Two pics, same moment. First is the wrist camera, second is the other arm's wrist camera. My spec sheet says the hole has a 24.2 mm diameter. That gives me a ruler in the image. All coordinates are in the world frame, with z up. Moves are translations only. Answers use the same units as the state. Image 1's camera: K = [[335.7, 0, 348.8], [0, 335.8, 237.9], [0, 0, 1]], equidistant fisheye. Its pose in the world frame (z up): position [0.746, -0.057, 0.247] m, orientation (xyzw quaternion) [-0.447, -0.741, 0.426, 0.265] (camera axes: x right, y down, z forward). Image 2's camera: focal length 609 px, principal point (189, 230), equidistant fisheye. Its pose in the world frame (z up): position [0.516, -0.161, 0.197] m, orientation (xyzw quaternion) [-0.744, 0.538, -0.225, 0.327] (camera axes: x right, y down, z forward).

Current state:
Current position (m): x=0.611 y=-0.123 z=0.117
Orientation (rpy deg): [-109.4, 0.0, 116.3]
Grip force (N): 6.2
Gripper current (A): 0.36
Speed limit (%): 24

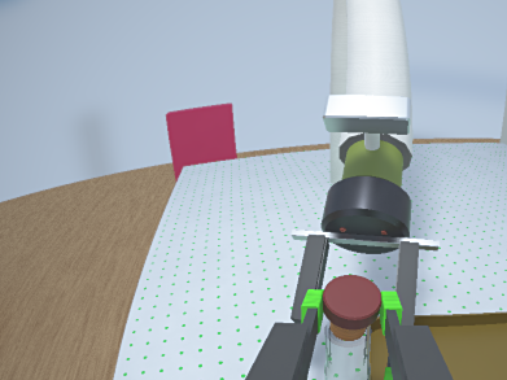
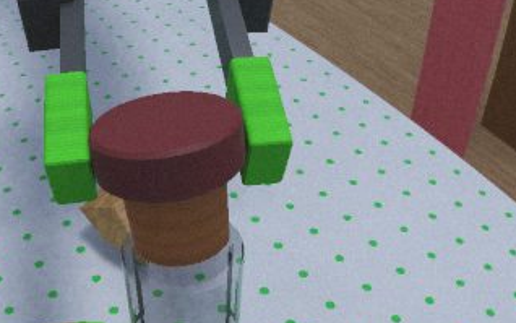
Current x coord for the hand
0.611
